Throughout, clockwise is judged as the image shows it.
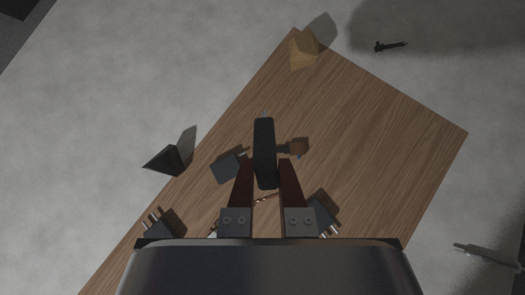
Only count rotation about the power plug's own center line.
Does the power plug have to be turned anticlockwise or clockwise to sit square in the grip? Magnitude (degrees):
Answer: Clockwise, 6°
